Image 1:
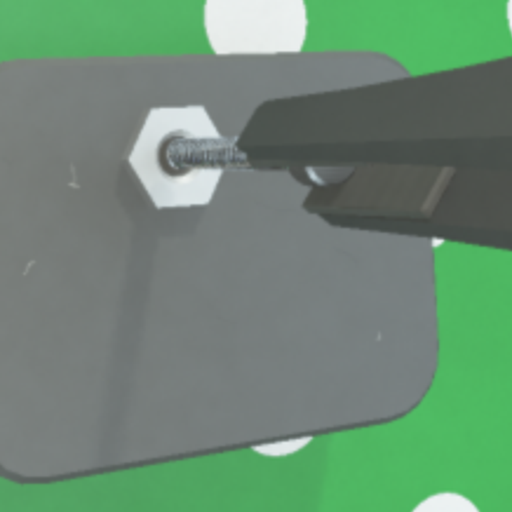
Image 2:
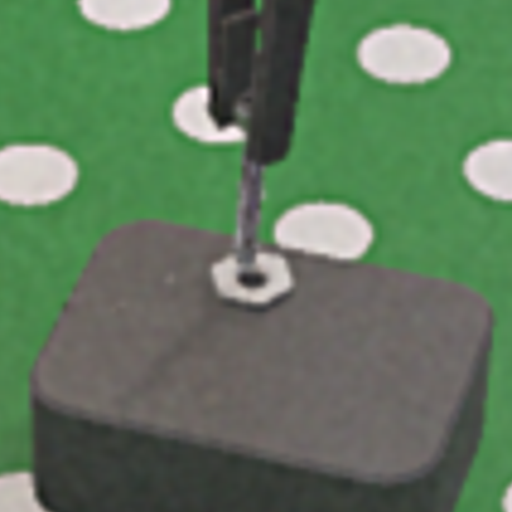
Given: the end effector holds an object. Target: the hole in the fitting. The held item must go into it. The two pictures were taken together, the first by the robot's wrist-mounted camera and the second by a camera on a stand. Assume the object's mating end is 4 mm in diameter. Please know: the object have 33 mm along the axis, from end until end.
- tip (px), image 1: (179, 153)
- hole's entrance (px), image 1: (180, 156)
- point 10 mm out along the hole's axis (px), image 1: (217, 155)
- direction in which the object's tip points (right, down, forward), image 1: [-0.58, 0.00, 0.82]
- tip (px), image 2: (245, 260)
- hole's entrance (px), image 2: (252, 276)
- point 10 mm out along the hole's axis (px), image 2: (253, 229)
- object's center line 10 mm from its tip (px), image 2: (249, 214)
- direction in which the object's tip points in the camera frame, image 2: [-0.02, 0.67, 0.75]
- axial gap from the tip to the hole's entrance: 2.8 mm
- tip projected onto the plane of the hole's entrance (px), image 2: (244, 273)
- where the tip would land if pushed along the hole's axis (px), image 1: (169, 154)

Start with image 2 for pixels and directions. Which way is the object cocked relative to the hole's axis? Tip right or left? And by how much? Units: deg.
2.4° left

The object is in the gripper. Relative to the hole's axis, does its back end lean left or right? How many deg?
2.4° right

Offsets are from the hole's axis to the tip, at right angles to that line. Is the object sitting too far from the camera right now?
Yes

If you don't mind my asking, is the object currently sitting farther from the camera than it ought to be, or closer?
farther

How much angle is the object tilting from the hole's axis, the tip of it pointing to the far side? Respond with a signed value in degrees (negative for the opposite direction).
+1.5

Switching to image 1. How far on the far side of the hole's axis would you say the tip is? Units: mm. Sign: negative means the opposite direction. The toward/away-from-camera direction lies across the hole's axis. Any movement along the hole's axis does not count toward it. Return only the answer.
-1.5

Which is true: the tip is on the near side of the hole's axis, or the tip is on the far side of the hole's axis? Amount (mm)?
1.5 mm to the near side
